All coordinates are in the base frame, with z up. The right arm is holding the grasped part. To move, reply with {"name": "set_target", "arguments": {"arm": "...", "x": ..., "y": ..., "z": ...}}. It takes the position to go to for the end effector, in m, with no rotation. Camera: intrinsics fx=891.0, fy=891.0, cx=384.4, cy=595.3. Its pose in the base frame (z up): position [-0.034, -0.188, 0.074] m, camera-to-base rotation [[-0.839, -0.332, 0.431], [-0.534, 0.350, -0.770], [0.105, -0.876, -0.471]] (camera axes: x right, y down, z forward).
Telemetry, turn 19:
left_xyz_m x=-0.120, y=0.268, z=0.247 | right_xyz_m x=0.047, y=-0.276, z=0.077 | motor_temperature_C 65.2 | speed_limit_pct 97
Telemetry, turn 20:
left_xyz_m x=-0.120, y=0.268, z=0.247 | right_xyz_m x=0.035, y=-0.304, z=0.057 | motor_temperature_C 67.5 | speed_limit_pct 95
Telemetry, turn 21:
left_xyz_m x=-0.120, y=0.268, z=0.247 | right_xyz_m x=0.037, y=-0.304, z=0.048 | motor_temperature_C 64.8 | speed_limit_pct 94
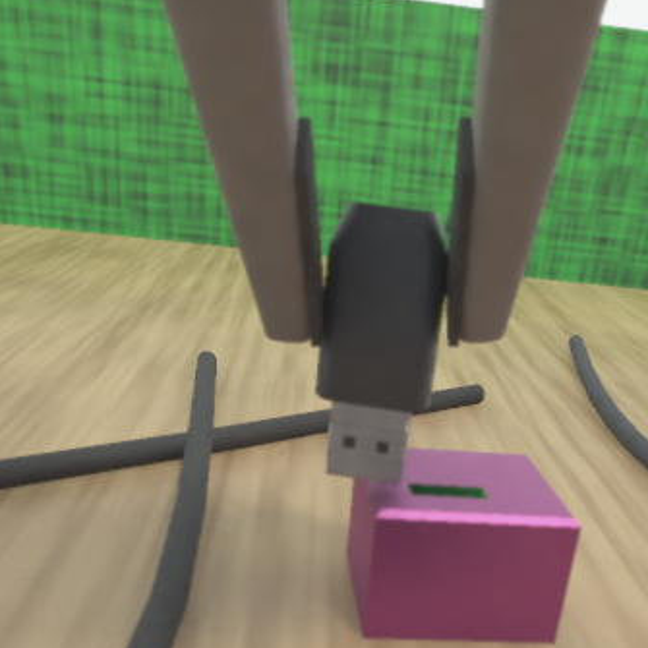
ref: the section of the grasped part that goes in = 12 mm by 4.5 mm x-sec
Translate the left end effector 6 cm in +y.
{"name": "set_target", "arguments": {"arm": "left", "x": -0.120, "y": 0.328, "z": 0.247}}
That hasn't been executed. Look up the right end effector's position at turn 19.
x=0.047, y=-0.276, z=0.077
